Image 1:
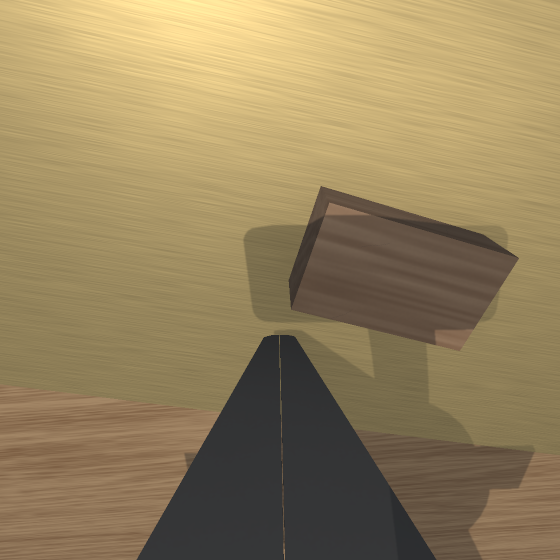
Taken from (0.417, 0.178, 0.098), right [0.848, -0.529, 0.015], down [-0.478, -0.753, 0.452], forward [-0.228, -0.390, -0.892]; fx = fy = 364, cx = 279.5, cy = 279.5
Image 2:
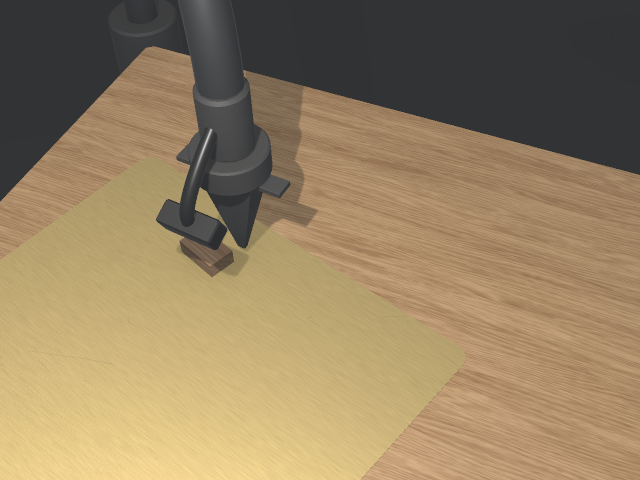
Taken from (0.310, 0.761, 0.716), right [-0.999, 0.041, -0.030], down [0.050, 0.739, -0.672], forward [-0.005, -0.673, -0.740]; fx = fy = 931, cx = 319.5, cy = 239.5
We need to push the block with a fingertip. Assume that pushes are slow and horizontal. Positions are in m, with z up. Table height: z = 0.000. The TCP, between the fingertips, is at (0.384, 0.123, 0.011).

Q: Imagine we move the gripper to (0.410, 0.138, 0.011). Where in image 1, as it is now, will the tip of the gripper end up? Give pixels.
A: (333, 258)

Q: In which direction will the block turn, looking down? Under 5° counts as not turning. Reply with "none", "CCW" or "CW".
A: CW
